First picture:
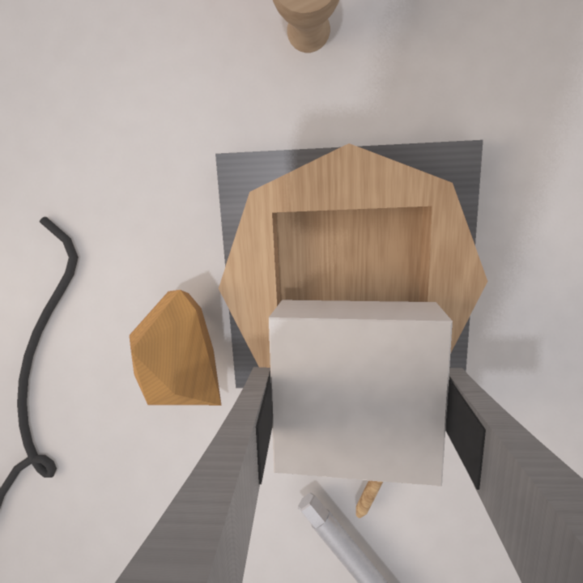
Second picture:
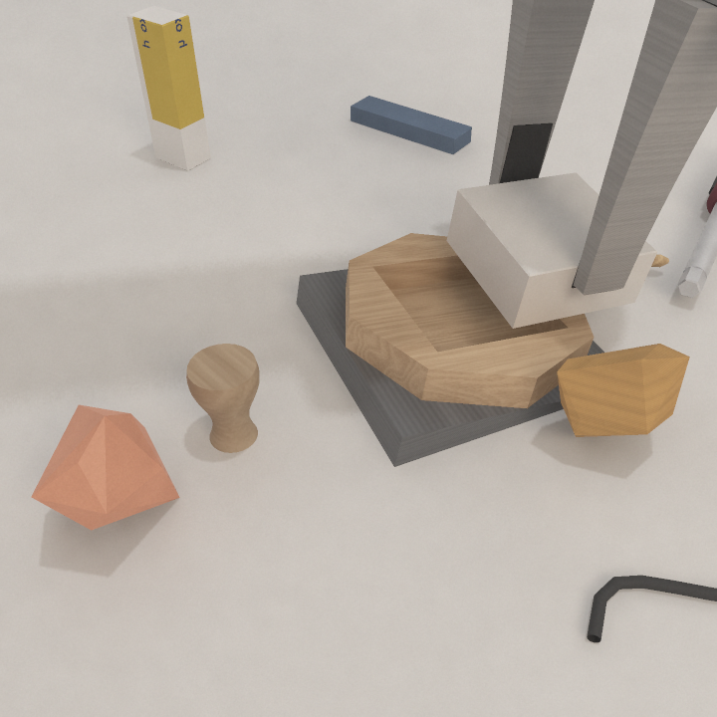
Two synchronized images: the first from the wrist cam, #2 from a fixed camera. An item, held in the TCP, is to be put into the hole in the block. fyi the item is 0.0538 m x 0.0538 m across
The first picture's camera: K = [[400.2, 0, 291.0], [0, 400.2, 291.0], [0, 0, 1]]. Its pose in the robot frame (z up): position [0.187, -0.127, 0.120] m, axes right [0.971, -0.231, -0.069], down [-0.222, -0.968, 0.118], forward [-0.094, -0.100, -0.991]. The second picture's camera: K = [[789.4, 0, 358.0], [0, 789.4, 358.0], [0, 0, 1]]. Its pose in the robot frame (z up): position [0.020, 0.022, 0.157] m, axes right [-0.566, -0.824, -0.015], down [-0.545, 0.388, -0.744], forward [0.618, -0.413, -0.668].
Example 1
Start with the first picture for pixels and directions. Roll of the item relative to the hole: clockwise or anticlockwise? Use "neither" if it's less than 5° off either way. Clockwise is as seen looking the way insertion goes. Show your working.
Across its leading end, its midline runs from [284, 368] to [431, 374]
Matched to the hole, that would run from [284, 369] to [431, 373]
So it's rolled about 1° clockwise
=> neither
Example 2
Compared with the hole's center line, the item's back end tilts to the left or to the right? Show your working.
Leading end at [355, 371]
20 mm back along its center line: [356, 396]
If it were straight, that would be at [361, 399]
The difference has a component of 4.5 px to the left
At about 3.13 px/mm, that's 4.5 / 3.13 = 1.4 mm
Its back end leans asin(1.4 / 20) = 4° that way, so its leading end points to the right
=> left
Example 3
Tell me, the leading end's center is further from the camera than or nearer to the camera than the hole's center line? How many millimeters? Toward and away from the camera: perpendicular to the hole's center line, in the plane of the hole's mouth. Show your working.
The first picture: leading end at [355, 371], hole at [351, 286]
The second picture: leading end at [537, 271], hole at [467, 296]
Let g be the gap along the axis, d the offset away from the first picture's camera, and s the offset to the right in the first picture
s ≈ -5.9 mm
In the first picture it looks 30.5 mm out along the axis: 0.26 g + 0.96 d + 0.07 s = 30.5
In the second picture it looks 15.4 mm out along the axis: 0.84 g + 0.41 d + 0.35 s = 15.4
Solving: g = 5.8 mm, d = 30.6 mm
=> further, 30.6 mm
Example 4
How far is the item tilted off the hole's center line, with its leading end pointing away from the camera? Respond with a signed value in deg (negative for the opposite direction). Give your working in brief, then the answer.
Leading end at [355, 371]
20 mm back along its center line: [356, 396]
If it were straight, that would be at [361, 399]
The difference has a component of 4.2 px nearer to the camera
At about 2.81 px/mm, that's 4.2 / 2.81 = 1.5 mm
Its back end leans asin(1.5 / 20) = 4° that way, so its leading end points further from the camera
=> 4
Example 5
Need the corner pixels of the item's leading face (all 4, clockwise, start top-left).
[282, 299], [435, 301], [428, 442], [285, 433]
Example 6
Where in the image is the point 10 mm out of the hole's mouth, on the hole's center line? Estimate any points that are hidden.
[353, 293]
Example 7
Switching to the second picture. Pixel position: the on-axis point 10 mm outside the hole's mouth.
[473, 274]
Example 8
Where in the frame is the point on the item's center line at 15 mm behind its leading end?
[548, 240]
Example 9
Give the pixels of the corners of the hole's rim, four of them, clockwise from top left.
[372, 266], [492, 250], [568, 327], [437, 351]
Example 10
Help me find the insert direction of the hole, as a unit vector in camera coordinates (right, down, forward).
[-0.11, 0.77, 0.62]
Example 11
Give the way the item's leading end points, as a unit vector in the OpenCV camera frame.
[-0.10, 0.71, 0.70]
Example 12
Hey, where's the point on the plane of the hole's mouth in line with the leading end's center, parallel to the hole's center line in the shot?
[534, 284]
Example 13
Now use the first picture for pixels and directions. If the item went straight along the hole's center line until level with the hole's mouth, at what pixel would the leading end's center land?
[354, 364]
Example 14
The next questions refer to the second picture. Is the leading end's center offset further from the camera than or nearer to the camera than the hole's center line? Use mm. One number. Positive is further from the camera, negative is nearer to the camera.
20.6
